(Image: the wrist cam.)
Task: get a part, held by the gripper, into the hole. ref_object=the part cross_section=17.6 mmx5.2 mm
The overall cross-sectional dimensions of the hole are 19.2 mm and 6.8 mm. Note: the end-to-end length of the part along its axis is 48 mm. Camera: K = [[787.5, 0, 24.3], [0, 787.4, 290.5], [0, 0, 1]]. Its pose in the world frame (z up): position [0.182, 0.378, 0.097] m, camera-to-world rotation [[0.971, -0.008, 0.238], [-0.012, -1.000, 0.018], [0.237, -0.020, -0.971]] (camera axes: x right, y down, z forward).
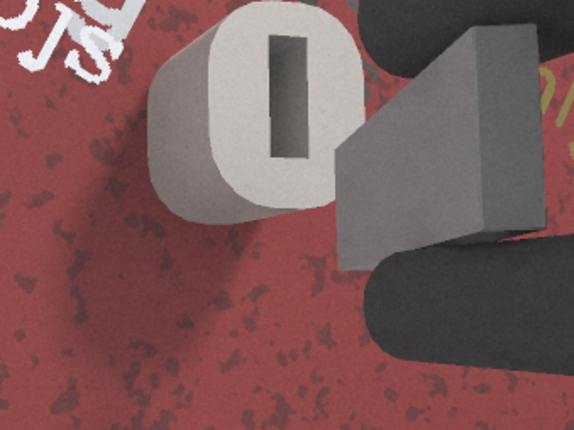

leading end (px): [354, 209]
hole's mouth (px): [288, 96]
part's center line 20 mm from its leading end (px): [399, 185]
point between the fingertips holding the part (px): [428, 168]
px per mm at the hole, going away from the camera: 5.6
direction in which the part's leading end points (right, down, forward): [0.14, 0.04, 0.99]
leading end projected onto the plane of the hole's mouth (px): [314, 217]
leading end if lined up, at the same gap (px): [326, 79]
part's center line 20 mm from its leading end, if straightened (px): [460, 189]
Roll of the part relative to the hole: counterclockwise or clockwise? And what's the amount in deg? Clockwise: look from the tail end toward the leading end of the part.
0.0°
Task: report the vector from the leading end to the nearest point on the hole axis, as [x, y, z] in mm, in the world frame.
[-4.2, 18.8, 0.0]
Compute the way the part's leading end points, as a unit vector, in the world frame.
[0.37, -0.03, -0.93]
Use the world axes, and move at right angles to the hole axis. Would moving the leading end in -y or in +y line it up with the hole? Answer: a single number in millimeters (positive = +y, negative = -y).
18.8
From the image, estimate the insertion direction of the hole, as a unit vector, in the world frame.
[0.00, 0.00, -1.00]
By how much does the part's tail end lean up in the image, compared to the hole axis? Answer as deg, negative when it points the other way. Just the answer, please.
8.0
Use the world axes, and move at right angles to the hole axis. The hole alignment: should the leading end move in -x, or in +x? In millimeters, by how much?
4.2 mm -x
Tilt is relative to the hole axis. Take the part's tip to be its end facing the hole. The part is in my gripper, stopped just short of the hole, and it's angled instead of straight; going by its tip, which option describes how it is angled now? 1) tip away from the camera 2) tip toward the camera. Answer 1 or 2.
1
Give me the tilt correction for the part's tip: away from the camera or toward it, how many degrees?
Toward the camera, 20.5°
